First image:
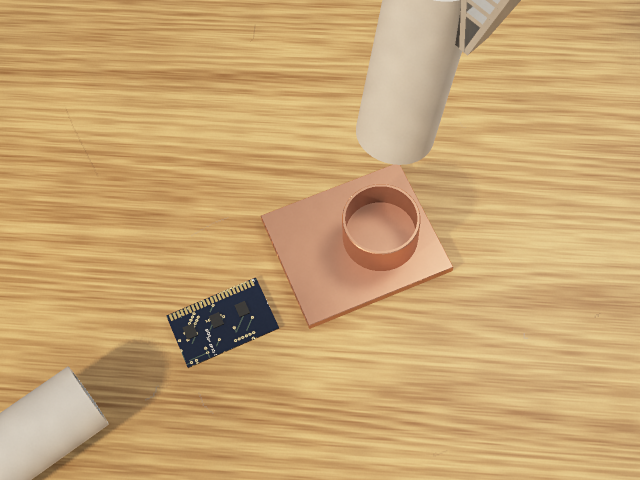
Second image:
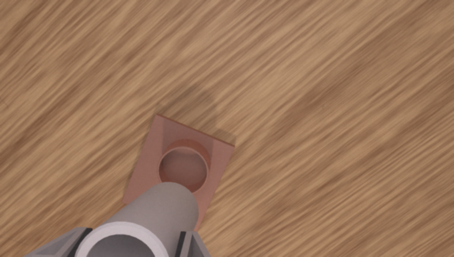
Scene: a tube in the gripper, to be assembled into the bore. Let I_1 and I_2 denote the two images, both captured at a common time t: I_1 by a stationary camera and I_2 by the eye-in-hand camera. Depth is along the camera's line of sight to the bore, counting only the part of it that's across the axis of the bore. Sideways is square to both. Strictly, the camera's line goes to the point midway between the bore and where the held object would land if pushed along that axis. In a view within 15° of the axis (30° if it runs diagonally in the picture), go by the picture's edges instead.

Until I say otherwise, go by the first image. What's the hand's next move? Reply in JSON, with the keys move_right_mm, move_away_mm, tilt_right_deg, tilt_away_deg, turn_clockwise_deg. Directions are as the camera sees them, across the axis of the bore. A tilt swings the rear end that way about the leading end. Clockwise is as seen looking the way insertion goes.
{"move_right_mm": -4.2, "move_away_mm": -1.8, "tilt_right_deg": -7, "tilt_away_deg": -10, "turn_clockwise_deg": 0}
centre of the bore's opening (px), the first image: (381, 218)
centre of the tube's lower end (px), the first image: (394, 133)
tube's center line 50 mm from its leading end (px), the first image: (416, 49)
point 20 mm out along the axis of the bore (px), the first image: (382, 199)
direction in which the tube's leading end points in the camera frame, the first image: [-0.11, 0.56, 0.82]
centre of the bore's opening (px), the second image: (182, 171)
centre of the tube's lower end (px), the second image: (168, 212)
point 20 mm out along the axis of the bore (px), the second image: (179, 181)
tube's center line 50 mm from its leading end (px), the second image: (148, 237)
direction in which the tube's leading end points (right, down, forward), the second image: [0.04, -0.02, 1.00]
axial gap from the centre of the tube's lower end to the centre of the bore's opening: 7.79 cm
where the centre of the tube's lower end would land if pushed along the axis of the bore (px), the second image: (185, 166)
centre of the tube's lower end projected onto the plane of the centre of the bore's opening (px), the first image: (389, 215)
